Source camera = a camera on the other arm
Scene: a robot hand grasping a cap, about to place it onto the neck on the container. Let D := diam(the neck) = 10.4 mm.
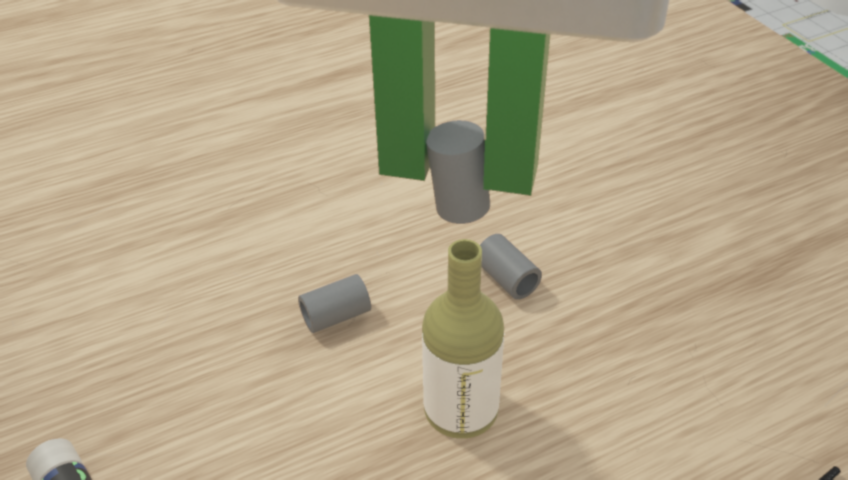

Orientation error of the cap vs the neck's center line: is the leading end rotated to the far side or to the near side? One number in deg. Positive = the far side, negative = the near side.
-1
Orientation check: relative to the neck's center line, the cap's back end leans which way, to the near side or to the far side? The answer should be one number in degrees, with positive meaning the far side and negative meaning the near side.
1
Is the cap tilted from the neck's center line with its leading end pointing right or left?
Right
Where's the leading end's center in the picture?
x=463, y=206
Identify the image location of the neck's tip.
x=464, y=250
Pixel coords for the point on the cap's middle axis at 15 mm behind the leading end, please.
x=458, y=165
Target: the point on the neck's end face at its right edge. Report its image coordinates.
x=482, y=250
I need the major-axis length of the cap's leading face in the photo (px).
55
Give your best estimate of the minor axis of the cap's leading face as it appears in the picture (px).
35
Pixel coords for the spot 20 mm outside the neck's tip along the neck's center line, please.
x=466, y=200
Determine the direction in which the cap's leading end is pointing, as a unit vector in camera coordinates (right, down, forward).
[0.12, 0.74, 0.67]
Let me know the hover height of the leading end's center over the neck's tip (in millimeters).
17.4
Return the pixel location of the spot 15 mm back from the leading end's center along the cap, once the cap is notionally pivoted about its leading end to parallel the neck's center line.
x=464, y=166
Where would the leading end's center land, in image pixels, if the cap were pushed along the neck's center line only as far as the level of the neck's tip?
x=462, y=249
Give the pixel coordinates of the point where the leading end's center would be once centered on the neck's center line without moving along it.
x=466, y=207
